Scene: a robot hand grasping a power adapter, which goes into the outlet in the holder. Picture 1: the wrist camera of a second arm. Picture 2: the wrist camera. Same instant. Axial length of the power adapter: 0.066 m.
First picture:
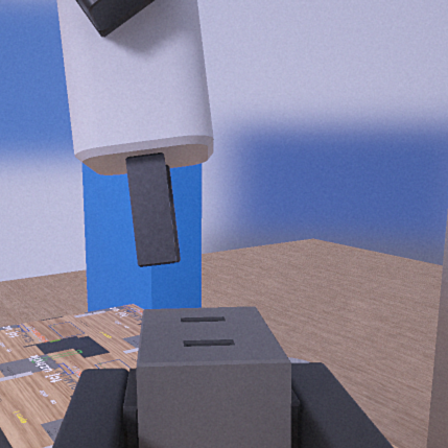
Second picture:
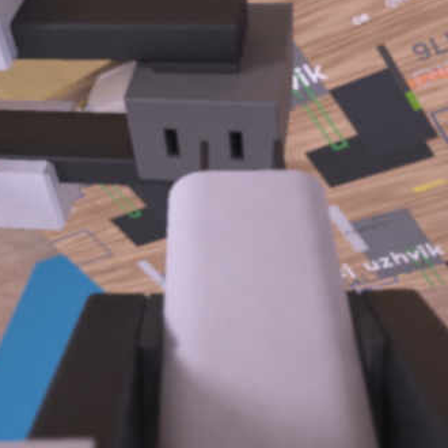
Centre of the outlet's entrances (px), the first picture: [205, 330]
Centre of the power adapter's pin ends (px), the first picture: [160, 264]
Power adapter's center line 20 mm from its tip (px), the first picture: [147, 150]
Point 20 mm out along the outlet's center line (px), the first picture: [203, 206]
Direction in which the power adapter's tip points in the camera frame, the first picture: [0.12, 0.99, -0.02]
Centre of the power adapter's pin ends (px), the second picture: [240, 153]
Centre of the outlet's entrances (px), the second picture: [204, 144]
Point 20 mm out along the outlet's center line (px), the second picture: [185, 221]
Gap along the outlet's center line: 9.4 mm
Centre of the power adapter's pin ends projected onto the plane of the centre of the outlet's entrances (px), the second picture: [246, 118]
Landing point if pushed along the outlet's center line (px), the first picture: [162, 316]

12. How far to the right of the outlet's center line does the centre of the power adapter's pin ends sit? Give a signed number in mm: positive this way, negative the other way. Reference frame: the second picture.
6.9

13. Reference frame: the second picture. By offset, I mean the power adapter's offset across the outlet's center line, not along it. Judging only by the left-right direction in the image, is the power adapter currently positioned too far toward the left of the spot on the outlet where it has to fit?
No

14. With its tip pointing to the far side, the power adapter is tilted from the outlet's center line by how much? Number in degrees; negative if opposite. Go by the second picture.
7

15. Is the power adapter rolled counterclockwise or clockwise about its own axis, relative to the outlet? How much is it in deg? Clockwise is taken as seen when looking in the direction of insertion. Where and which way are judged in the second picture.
4° clockwise

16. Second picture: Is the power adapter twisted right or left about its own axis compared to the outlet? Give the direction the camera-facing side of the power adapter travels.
Right

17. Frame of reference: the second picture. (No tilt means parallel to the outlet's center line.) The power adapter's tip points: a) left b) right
a

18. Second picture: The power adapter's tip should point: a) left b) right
b

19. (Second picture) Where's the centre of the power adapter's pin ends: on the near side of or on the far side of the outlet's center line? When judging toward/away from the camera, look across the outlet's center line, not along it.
Near side

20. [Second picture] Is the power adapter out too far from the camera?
No

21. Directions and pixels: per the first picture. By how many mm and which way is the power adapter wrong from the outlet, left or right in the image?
7.2 mm left

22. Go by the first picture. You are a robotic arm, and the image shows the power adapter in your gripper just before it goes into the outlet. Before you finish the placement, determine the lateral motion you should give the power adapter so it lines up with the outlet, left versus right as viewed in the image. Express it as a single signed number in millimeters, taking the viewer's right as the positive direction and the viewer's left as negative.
+7.2 mm
